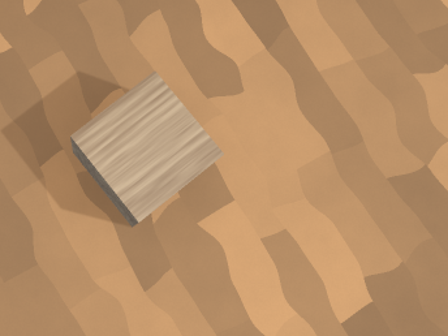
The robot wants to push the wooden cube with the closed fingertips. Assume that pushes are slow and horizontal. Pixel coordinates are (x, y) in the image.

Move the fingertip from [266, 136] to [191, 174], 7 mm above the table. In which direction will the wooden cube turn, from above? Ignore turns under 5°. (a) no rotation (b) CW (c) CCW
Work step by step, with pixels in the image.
In the image, it goes mostly left.
The center of mass is at [143, 153]. Projected to the push's height, it's at [140, 158].
The push's line passes below the center of mass.
Pushing left, below the center of mass, turns it clockwise.
Answer: b
